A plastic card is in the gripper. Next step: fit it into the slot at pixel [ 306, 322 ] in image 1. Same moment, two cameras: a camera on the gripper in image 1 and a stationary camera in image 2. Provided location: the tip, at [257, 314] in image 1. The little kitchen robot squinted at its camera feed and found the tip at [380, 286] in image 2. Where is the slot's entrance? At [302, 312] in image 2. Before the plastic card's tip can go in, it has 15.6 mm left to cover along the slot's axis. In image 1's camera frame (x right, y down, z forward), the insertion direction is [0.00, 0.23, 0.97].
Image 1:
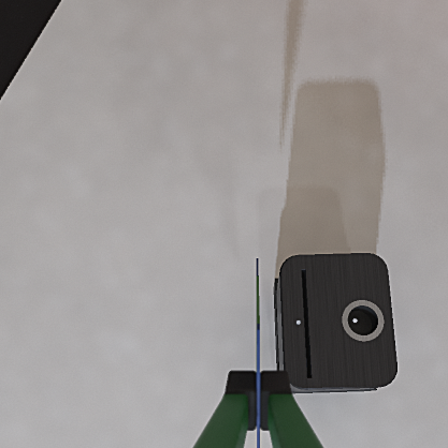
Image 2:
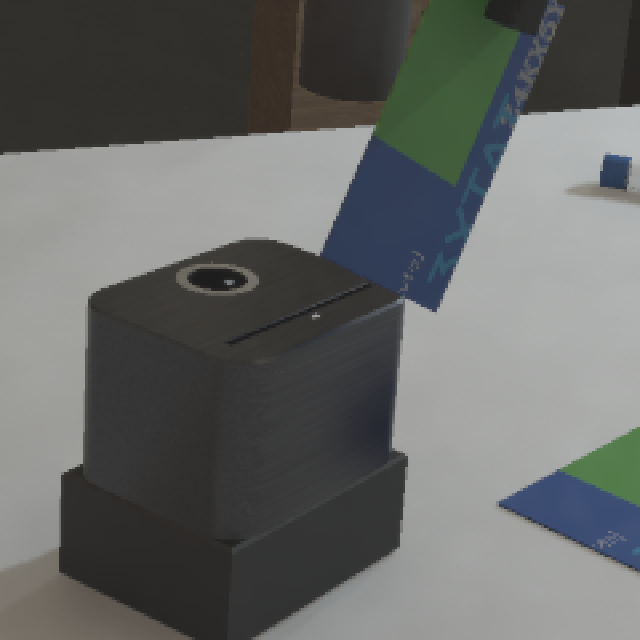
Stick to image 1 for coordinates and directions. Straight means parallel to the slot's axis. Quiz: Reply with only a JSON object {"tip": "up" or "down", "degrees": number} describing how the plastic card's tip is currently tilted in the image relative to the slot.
{"tip": "up", "degrees": 31}
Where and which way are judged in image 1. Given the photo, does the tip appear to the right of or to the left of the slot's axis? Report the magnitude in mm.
left, 24.7 mm
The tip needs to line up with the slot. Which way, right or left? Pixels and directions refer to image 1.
right
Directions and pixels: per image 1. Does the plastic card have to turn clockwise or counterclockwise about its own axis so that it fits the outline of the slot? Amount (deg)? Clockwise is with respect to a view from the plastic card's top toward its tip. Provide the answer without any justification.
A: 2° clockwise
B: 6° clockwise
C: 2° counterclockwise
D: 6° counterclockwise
C
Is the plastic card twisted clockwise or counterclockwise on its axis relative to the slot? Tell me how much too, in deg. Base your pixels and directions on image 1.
clockwise, 2°
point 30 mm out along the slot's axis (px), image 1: [313, 310]
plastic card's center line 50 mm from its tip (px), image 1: [257, 360]
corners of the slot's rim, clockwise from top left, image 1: [301, 270], [305, 270], [311, 376], [307, 376]
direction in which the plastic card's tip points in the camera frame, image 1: [-0.01, -0.30, 0.96]
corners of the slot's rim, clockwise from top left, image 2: [226, 341], [366, 283], [372, 285], [232, 344]
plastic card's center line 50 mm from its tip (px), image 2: [460, 98]
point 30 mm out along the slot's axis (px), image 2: [311, 200]
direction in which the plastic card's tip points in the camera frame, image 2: [-0.37, 0.92, -0.12]
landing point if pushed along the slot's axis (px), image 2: [375, 344]
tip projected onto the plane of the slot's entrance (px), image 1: [257, 319]
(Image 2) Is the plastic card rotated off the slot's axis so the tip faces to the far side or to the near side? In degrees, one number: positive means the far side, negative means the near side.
-25
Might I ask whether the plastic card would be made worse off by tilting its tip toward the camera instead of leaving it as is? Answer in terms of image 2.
Yes
